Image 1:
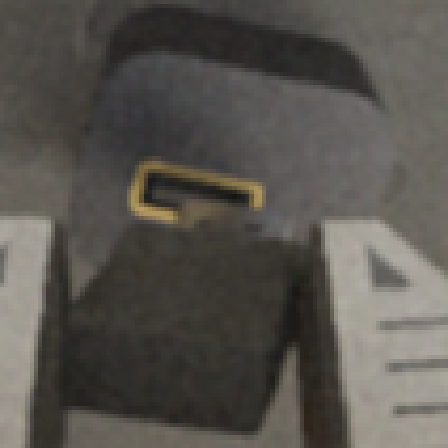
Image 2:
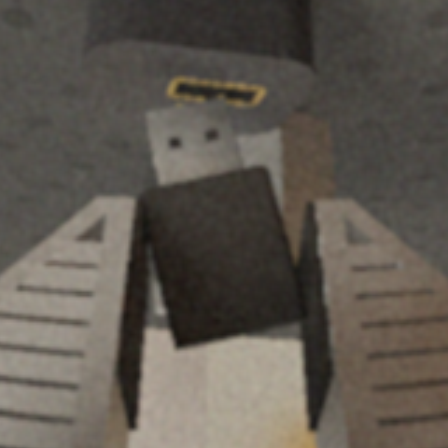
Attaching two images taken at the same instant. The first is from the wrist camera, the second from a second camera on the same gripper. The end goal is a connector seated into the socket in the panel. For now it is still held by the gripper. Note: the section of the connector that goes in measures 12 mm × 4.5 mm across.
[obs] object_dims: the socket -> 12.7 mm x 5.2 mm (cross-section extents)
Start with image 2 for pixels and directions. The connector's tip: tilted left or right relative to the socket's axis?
Left
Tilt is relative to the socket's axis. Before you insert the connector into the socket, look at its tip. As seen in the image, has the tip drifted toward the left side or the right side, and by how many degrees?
The left side, 14 degrees
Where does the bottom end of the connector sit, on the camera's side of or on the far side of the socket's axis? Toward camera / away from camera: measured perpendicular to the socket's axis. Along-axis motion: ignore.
Camera's side
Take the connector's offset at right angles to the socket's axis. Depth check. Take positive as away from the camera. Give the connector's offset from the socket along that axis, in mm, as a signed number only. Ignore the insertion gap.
-1.2
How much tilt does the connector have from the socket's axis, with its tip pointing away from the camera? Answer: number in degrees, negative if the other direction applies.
-3
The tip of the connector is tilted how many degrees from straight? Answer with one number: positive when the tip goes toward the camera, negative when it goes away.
+3°
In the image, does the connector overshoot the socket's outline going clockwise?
No.
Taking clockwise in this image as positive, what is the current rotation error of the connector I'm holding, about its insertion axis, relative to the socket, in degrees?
-13°
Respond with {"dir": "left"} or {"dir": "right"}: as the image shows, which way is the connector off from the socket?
{"dir": "left"}
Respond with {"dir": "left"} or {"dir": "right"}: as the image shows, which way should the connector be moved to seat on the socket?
{"dir": "right"}
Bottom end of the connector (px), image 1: (238, 223)
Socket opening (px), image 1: (196, 198)
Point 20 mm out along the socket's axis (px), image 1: (199, 289)
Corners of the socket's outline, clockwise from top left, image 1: (146, 166), (257, 190), (245, 229), (135, 205)
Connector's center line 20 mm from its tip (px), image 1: (197, 305)
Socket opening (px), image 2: (216, 92)
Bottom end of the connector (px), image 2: (185, 108)
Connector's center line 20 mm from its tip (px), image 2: (216, 237)
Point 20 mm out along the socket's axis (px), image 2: (214, 218)
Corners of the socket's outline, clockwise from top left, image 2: (178, 80), (261, 89), (251, 103), (171, 94)
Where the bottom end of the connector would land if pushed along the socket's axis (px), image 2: (185, 88)
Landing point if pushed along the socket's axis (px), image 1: (236, 209)
